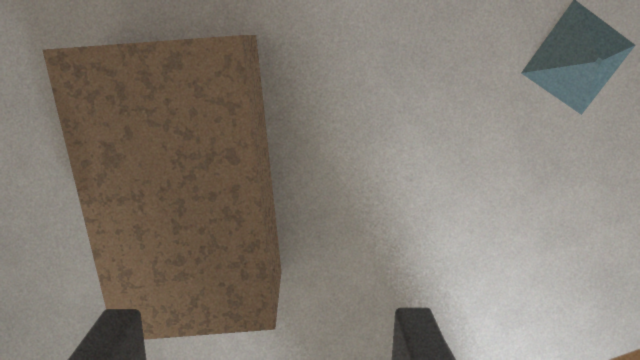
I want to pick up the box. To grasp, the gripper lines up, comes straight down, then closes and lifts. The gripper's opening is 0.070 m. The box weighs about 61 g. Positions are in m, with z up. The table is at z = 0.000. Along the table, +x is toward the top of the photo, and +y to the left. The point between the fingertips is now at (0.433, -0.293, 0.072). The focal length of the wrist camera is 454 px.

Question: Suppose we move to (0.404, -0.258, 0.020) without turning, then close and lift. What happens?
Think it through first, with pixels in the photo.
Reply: Open fingertips: (110, 323) and (283, 322)
Their height above the table: 0.020 m
Way in: clear.
The fingers overlap it by 0.022 m from their tips.
They meet a corner or a slope.
That's too steep for friction to hold.
Answer: It slips out as the fingers close.
